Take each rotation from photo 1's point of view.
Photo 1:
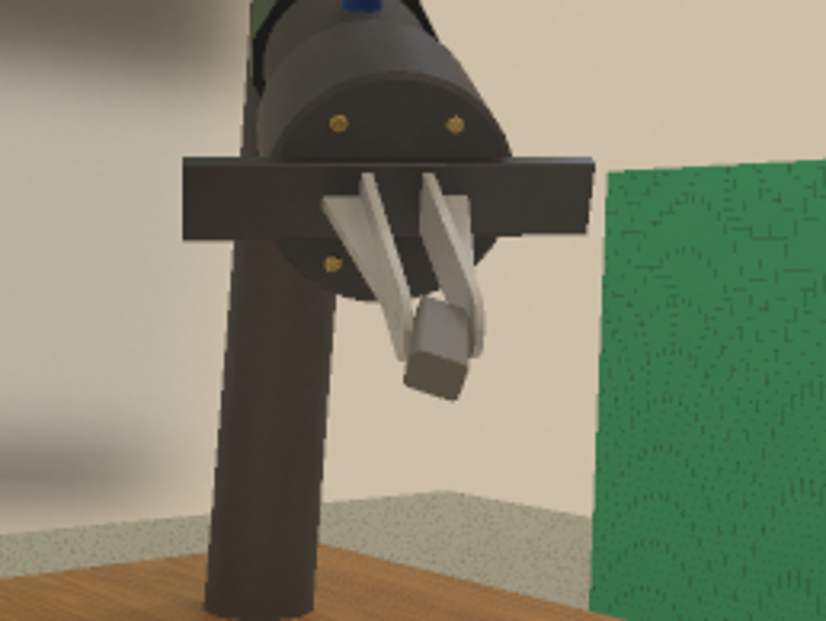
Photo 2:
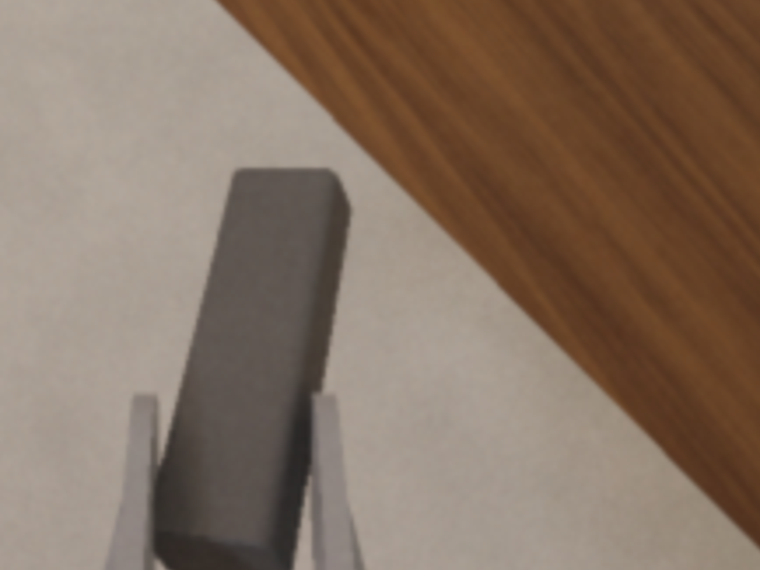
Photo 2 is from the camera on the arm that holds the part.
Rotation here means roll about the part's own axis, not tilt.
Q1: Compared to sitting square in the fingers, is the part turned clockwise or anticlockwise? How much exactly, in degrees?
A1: Clockwise, 17°
